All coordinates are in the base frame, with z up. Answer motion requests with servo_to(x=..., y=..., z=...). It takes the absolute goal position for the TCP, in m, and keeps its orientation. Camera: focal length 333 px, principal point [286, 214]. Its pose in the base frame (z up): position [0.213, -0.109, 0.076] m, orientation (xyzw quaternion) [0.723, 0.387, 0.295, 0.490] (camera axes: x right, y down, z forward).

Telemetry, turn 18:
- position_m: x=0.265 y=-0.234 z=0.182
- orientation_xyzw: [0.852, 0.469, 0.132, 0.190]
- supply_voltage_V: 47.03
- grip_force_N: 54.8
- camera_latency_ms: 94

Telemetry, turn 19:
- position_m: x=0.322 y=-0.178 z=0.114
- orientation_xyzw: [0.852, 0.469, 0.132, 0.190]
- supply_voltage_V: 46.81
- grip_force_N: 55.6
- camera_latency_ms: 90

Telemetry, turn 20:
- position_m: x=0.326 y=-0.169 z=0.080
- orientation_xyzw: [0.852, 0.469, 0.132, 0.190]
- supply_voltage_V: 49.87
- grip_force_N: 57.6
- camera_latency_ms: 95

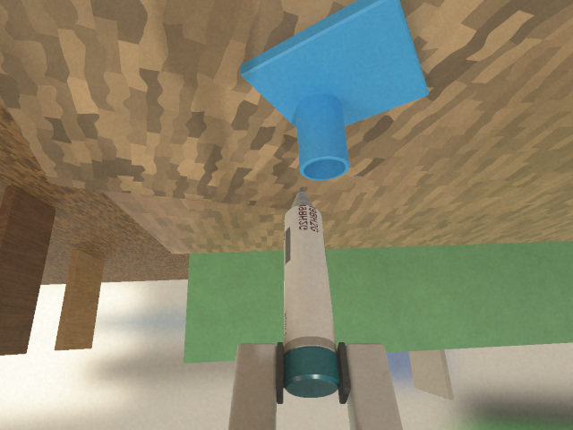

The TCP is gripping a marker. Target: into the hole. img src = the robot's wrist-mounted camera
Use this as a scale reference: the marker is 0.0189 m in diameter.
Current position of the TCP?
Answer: x=0.326 y=-0.169 z=0.080

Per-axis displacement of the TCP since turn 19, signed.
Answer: x=0.004 y=0.009 z=-0.034

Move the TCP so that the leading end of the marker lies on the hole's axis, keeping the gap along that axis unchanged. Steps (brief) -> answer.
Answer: Now at x=0.326 y=-0.169 z=0.080
Move by x=-0.008 y=0.018 z=0.000
x: 0.326 - 0.008 = 0.318
y: -0.169 + 0.018 = -0.151
z: 0.080 + 0.000 = 0.080
Answer: servo_to(x=0.318, y=-0.151, z=0.080)
